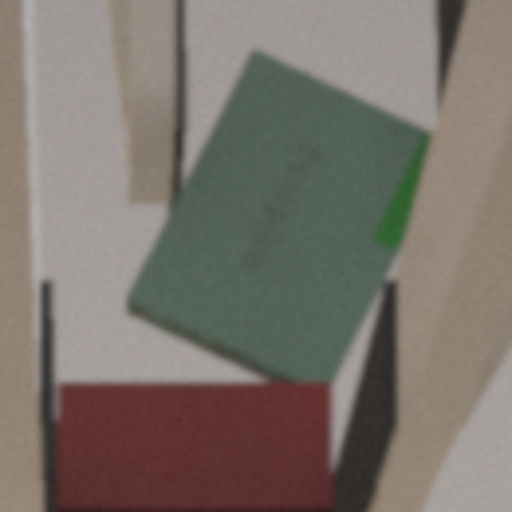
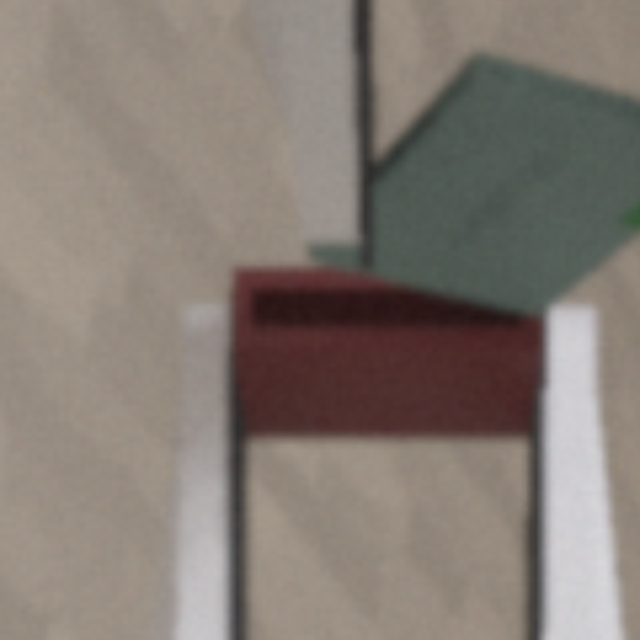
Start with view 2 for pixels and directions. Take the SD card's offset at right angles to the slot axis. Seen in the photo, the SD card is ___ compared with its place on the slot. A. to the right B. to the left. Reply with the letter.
A
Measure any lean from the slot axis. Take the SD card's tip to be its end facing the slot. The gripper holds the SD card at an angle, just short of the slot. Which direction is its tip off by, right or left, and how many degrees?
Left, 26 degrees
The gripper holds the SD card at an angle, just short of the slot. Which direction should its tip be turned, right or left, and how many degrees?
Right, 26 degrees
